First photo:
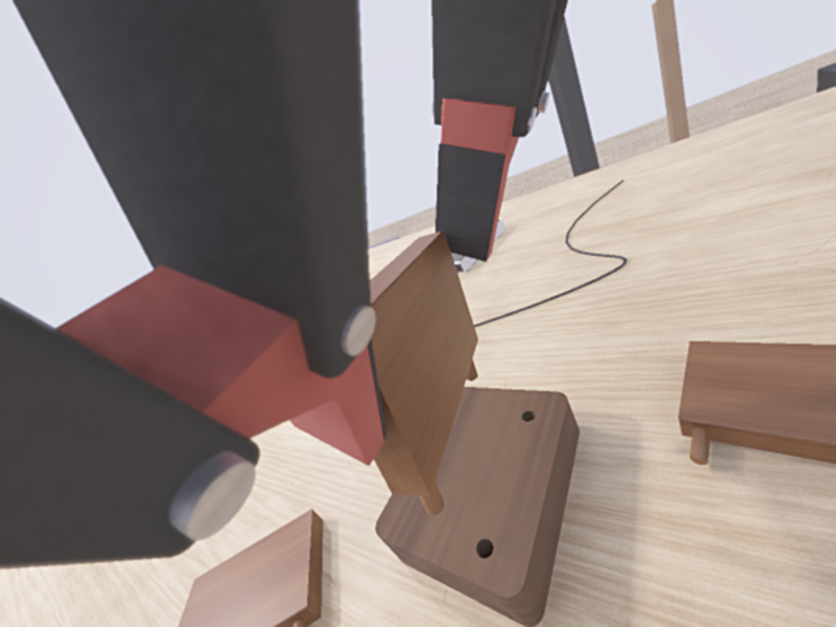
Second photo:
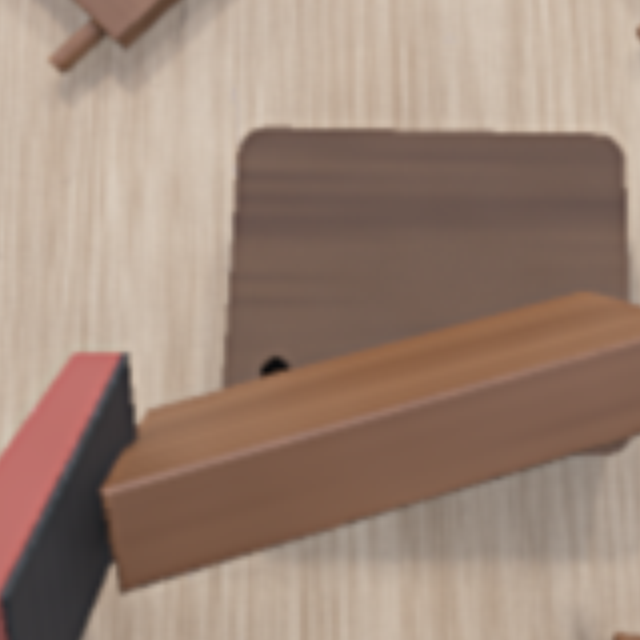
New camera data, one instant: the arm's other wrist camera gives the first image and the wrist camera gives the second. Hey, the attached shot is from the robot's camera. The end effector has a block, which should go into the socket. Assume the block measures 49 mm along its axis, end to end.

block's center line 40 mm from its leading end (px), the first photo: x=408, y=300
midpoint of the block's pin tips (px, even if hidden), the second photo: x=373, y=368
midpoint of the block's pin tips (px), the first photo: x=458, y=429
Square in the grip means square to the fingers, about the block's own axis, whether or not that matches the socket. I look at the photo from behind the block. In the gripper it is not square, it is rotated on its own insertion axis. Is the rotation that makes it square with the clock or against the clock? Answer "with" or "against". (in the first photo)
with
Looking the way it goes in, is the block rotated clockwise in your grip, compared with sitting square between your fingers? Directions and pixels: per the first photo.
No
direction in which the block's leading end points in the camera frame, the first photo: [0.33, 0.87, 0.36]
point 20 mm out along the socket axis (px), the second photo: x=420, y=385
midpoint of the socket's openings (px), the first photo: x=509, y=473
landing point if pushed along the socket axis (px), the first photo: x=494, y=490
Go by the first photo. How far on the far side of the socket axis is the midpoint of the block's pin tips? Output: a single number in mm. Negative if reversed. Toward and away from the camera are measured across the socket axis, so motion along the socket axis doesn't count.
-2.4
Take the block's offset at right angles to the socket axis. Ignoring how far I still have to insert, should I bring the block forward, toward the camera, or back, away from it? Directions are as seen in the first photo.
I should bring it back.
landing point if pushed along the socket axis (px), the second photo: x=376, y=354
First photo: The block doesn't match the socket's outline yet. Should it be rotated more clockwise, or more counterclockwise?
It should be rotated more clockwise.
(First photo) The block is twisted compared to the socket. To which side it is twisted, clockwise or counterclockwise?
Counterclockwise
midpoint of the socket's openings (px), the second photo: x=416, y=373
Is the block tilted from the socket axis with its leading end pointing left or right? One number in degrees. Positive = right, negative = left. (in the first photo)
-7.8
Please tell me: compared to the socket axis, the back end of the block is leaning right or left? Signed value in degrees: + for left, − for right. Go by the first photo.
-7.8
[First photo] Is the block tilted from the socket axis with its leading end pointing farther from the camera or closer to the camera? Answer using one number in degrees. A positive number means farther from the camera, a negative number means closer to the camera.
-2.3
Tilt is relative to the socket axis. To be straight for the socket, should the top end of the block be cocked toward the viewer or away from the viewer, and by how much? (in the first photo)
Toward the viewer, 2.3°
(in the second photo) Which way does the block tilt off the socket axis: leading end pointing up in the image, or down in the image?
up
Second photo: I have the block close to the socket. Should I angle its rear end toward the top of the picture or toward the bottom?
Top
